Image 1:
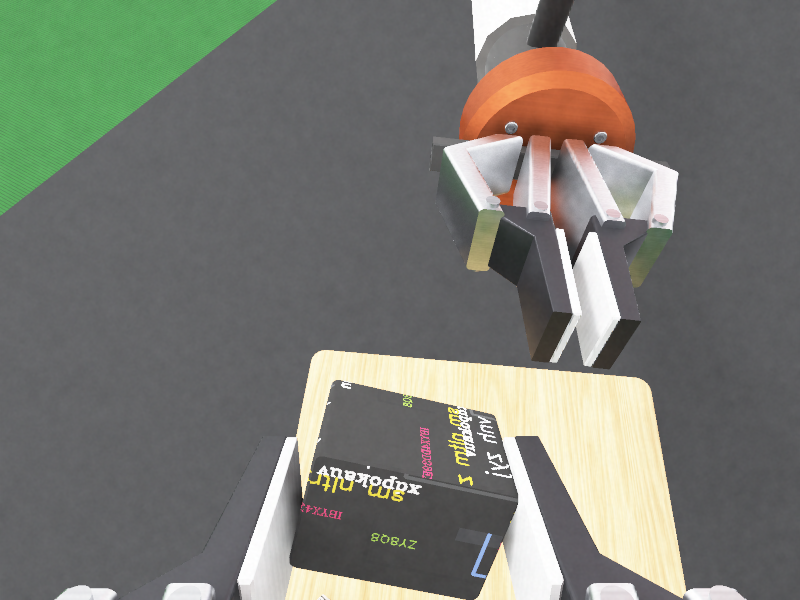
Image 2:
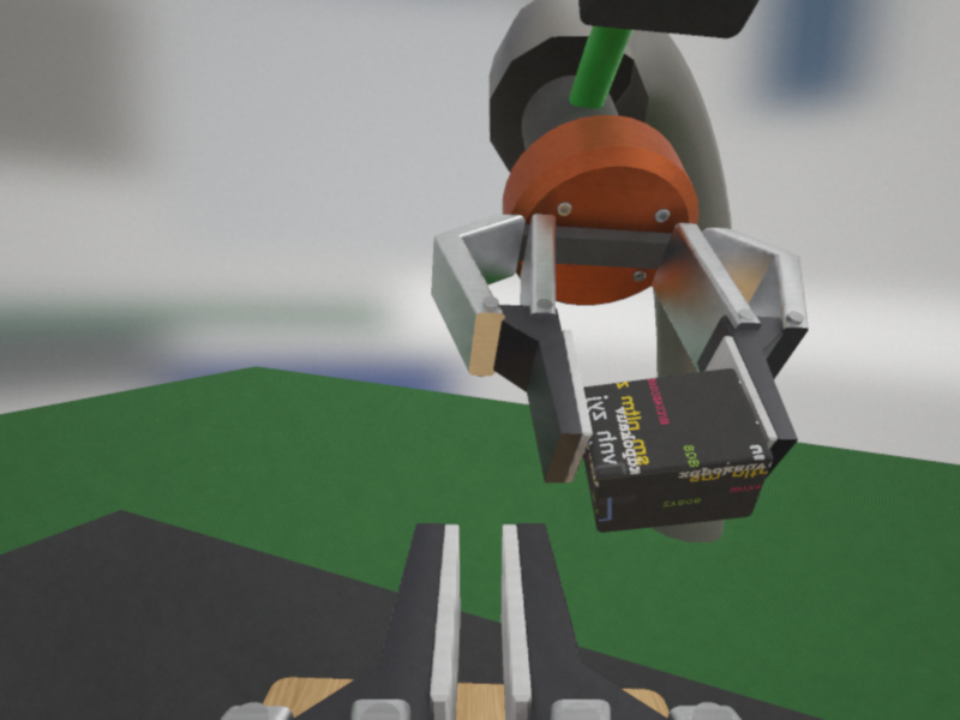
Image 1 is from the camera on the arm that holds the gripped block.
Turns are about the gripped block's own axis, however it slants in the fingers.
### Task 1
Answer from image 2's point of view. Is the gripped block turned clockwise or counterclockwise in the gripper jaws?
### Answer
Counterclockwise
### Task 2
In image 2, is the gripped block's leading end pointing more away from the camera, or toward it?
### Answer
Toward
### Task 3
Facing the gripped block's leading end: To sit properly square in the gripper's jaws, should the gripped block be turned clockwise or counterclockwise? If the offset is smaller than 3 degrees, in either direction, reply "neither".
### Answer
Clockwise
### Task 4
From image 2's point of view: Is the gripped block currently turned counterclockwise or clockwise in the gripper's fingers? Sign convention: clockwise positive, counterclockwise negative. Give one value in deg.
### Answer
-14
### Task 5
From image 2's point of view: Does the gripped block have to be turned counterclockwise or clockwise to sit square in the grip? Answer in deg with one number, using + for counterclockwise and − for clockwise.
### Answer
-14
